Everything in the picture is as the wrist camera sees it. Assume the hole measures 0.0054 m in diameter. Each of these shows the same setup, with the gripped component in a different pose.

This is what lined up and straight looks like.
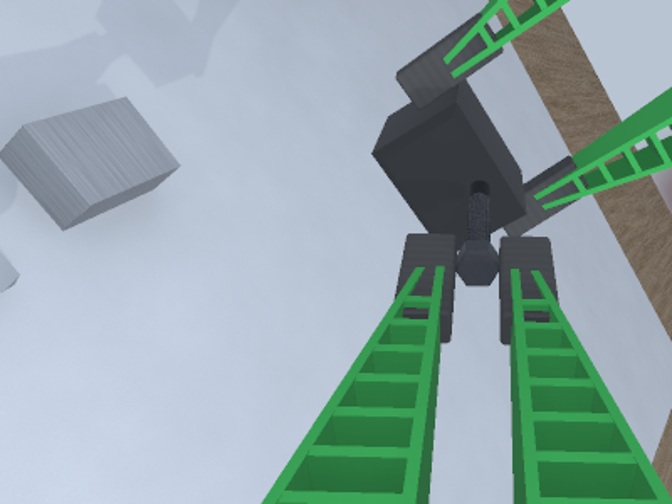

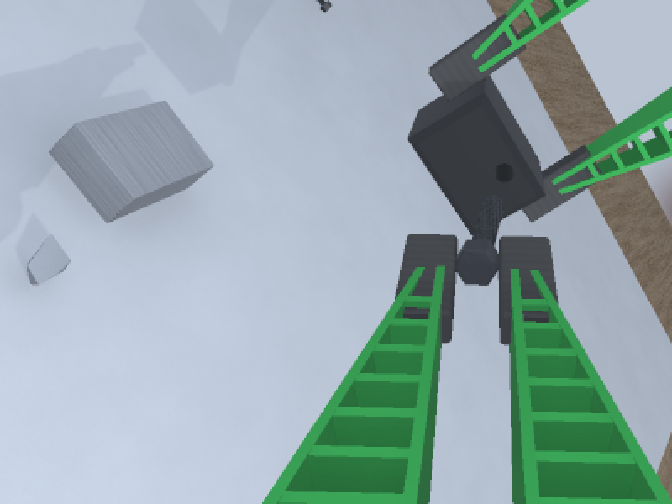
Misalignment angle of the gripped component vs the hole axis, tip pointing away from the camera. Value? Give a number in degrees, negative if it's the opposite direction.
0
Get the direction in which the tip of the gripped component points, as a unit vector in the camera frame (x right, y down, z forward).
[0.12, -0.48, 0.87]

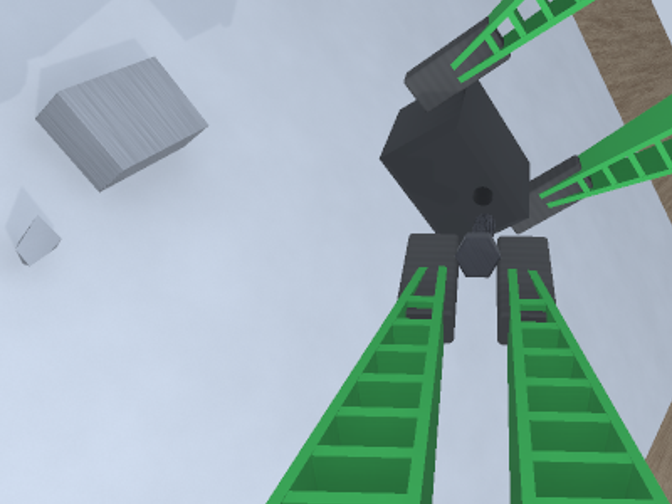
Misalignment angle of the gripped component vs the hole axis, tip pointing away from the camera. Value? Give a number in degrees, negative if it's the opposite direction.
21
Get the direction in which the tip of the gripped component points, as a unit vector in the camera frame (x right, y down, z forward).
[0.05, -0.29, 0.96]

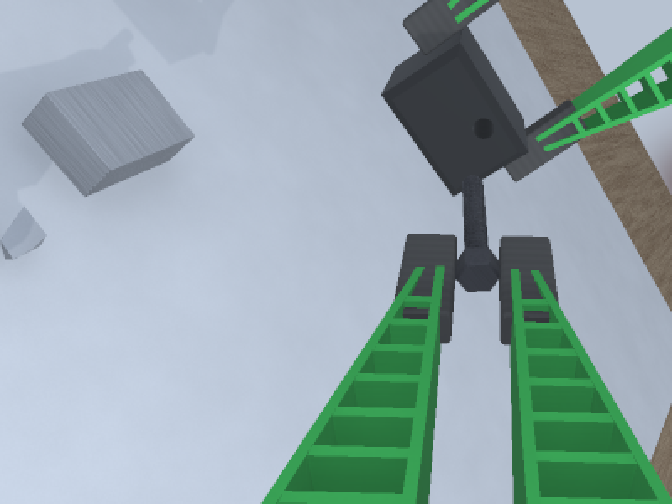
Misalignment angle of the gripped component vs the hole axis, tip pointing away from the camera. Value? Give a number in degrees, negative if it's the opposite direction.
-12
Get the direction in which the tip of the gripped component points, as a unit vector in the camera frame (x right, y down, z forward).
[-0.04, -0.68, 0.73]

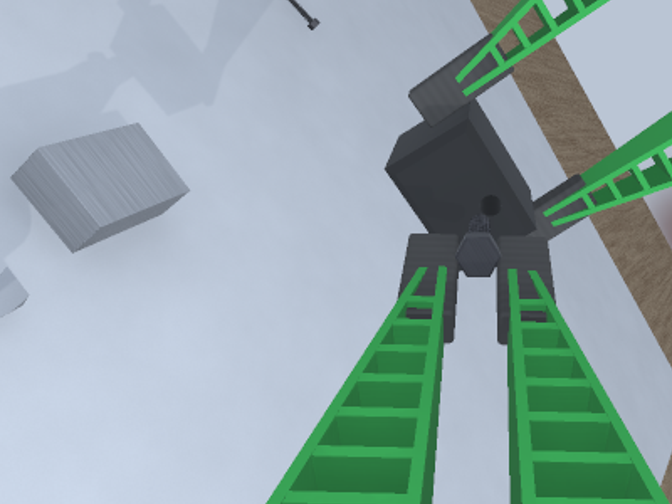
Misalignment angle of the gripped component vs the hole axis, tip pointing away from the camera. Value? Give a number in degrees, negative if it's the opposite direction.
11
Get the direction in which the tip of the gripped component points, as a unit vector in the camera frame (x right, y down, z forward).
[0.01, -0.28, 0.96]

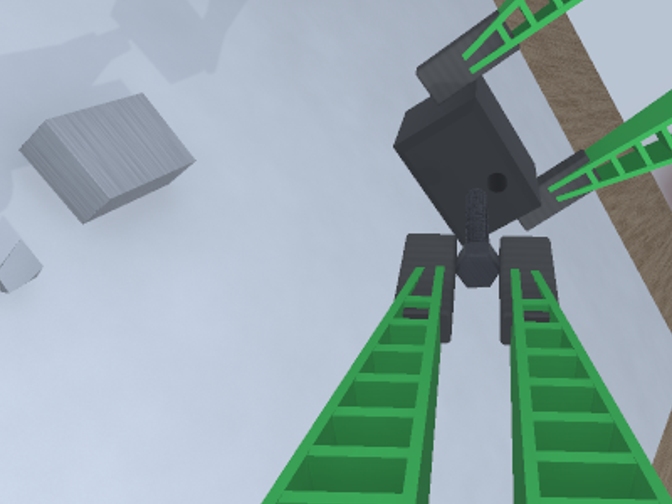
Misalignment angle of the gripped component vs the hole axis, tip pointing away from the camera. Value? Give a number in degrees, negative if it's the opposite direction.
-3
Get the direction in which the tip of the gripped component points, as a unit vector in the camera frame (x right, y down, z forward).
[-0.01, -0.55, 0.83]

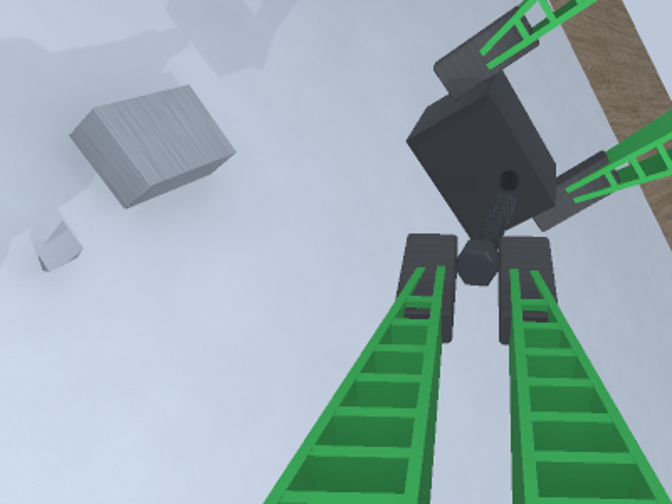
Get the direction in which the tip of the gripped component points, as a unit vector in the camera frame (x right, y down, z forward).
[0.21, -0.49, 0.84]
